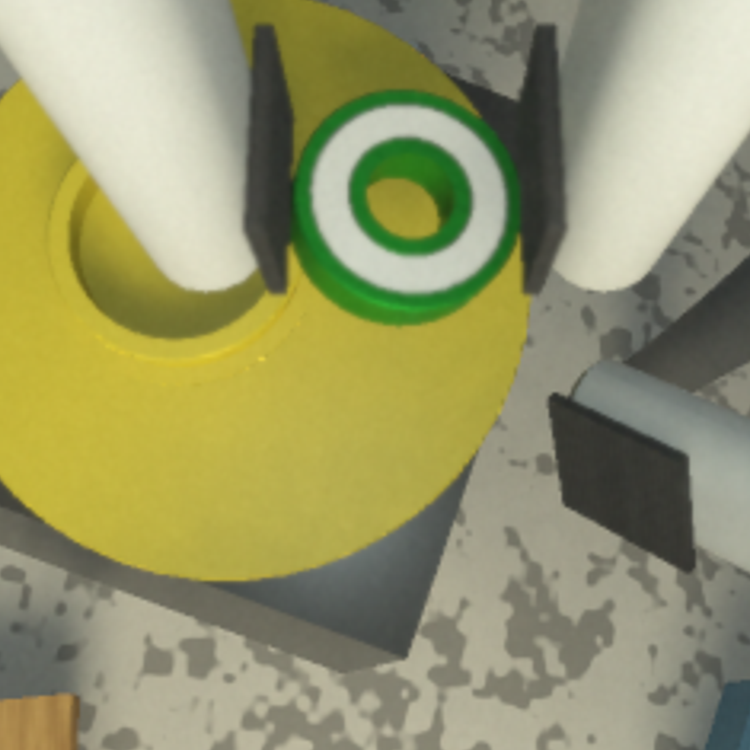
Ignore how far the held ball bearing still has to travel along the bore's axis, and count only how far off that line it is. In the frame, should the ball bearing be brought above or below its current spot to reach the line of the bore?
Below
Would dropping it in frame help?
Yes
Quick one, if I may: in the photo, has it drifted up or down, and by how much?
Up, 0.6 mm
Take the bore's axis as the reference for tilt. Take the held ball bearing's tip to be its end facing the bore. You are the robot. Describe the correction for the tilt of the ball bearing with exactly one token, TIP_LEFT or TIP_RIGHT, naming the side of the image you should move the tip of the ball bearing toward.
TIP_RIGHT
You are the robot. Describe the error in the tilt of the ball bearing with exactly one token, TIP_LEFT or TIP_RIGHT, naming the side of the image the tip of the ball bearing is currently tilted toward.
TIP_LEFT
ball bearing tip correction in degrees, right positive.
5
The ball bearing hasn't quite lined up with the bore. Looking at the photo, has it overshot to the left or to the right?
It has overshot to the right.
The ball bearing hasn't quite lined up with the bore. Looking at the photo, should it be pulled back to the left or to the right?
It should be pulled back to the left.
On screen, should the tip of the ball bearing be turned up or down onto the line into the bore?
up
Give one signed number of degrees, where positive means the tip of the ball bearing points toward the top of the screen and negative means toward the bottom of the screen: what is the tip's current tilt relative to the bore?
-7
